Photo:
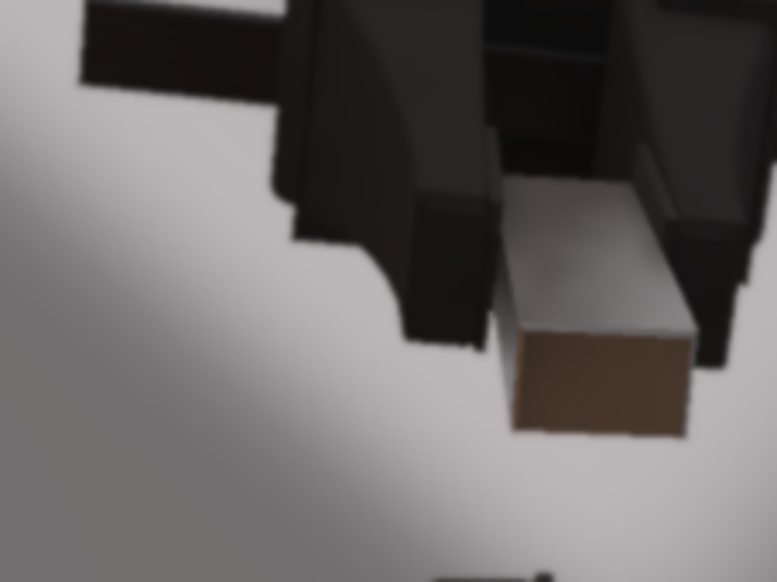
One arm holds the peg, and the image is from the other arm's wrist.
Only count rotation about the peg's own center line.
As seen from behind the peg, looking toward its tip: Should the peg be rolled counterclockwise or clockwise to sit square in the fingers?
Counterclockwise
